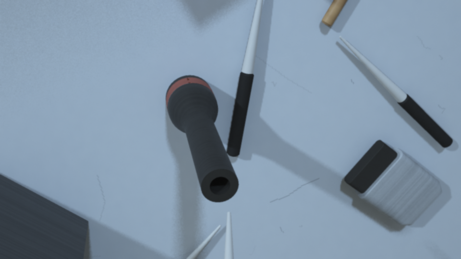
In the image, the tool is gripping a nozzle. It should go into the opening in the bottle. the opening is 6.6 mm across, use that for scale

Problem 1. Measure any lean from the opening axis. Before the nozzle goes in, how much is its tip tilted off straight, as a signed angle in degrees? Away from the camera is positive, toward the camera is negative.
-12°
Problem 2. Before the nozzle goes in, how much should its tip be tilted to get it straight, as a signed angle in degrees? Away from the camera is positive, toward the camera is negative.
+12°
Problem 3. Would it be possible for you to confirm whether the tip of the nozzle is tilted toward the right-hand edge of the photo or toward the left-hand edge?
It is tilted toward the right-hand edge.
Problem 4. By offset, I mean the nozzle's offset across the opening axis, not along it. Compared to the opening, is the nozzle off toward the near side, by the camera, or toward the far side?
Toward the far side, 2.3 mm.
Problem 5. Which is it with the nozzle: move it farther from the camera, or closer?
Move it closer to the camera, 2.3 mm.
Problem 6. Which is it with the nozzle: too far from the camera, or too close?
Too far from the camera, 2.3 mm.
